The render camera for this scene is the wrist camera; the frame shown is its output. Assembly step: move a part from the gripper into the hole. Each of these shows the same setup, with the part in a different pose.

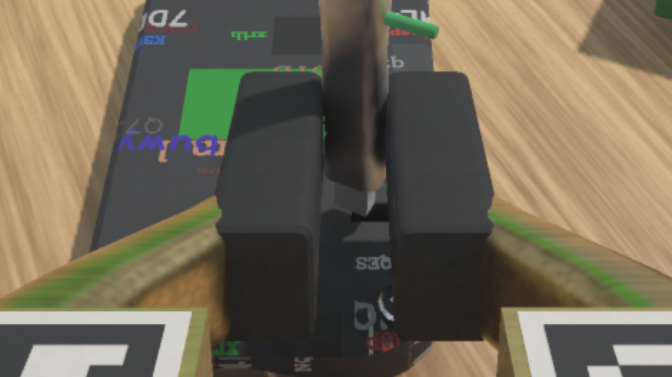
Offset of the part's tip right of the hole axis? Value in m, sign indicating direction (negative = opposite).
-0.0021
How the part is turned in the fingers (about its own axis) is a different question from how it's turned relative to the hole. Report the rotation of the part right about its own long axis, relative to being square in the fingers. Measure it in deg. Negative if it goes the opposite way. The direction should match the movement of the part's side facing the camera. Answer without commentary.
-25
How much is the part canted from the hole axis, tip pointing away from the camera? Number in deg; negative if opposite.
0
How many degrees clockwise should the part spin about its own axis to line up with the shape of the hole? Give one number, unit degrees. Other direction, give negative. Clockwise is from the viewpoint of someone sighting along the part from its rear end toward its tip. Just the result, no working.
-25
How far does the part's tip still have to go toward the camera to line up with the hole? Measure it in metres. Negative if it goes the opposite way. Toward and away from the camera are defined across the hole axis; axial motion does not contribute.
-0.0005
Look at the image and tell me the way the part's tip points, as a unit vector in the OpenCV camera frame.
[0.00, 0.72, 0.69]

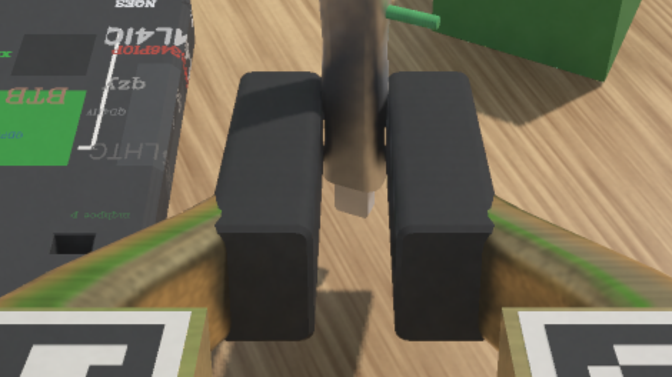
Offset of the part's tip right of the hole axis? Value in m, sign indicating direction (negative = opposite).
0.0333
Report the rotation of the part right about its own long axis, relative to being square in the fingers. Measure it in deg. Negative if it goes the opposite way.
-22
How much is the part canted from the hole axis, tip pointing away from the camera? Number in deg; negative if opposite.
-3
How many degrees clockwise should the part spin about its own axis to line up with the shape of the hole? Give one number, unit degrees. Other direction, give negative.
-22
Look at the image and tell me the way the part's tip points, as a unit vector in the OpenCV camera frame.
[0.00, 0.75, 0.66]
